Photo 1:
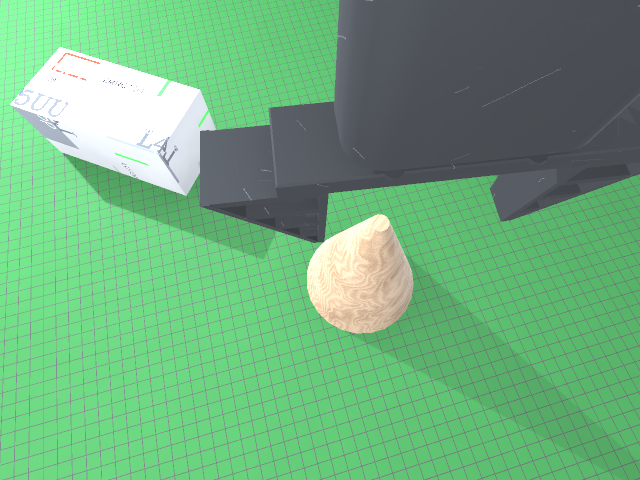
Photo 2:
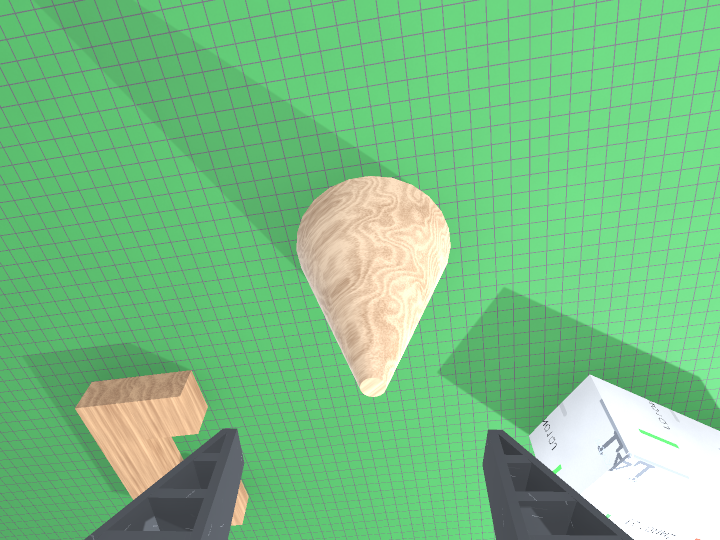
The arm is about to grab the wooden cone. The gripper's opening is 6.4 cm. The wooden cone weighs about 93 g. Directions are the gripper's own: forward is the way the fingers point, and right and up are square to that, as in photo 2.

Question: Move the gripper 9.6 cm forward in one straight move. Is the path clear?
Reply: No.

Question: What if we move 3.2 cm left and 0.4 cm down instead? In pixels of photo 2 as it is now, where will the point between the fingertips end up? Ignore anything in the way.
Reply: (243, 455)
